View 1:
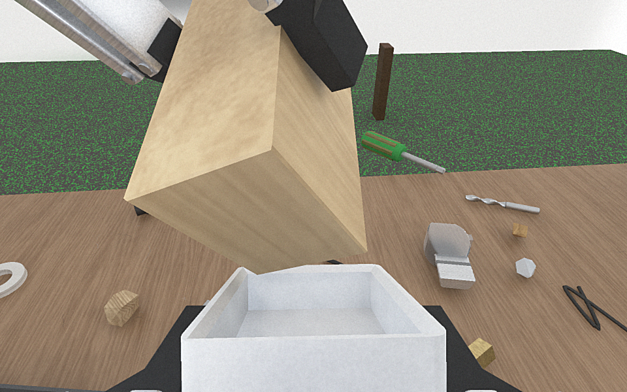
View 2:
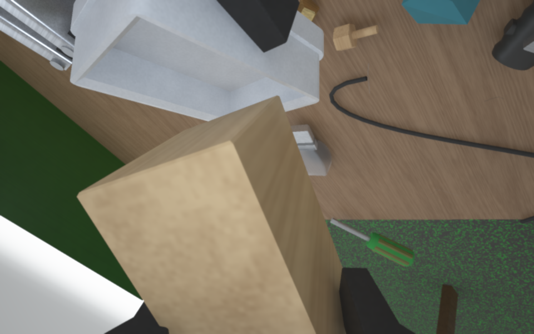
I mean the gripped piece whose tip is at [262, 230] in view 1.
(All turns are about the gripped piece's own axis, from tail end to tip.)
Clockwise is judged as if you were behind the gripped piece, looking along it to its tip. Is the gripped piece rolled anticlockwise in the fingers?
Yes
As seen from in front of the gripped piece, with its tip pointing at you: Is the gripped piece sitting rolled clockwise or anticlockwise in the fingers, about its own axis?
Clockwise
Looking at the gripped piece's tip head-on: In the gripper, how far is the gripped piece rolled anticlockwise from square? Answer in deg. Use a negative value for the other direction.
-11
